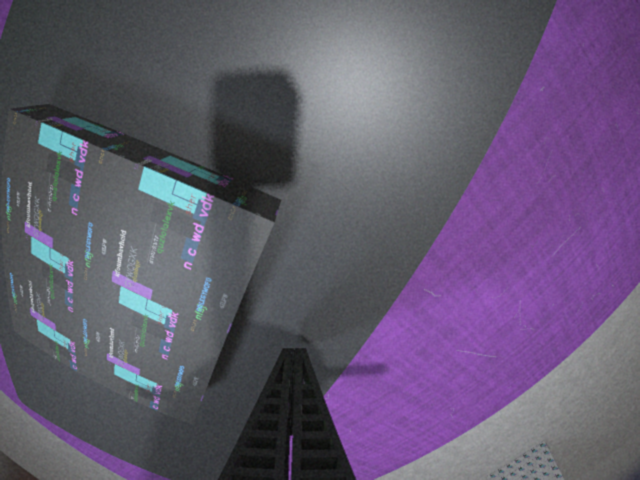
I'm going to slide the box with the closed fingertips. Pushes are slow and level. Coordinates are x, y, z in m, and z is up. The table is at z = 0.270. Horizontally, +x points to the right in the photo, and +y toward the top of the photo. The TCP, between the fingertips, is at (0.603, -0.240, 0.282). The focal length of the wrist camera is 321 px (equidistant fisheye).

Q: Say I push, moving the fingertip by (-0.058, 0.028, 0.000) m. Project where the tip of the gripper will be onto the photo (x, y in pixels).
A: (169, 309)

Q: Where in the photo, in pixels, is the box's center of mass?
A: (106, 281)

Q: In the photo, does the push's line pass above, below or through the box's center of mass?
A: Through it

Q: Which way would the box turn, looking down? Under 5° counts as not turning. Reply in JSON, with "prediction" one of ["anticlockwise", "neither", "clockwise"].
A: {"prediction": "neither"}
